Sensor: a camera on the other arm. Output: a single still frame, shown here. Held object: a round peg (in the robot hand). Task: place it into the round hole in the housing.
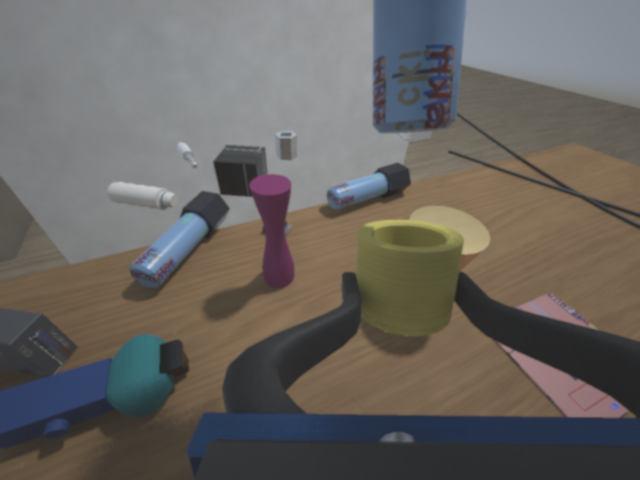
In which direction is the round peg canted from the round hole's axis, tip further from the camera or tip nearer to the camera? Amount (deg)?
1° nearer
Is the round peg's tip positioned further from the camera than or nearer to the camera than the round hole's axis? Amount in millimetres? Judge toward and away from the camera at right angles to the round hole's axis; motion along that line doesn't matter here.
1 mm nearer
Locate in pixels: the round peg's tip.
(412, 131)
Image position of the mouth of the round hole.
(408, 233)
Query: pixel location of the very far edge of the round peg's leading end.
(412, 132)
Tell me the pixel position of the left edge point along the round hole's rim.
(372, 230)
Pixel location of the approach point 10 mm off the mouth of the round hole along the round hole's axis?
(411, 202)
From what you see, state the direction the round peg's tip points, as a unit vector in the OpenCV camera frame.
[0.05, 0.95, 0.30]
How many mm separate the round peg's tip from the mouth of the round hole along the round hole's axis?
30 mm
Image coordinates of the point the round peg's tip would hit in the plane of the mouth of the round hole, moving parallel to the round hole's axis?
(402, 234)
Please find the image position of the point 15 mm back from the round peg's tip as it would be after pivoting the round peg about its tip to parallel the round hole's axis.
(418, 69)
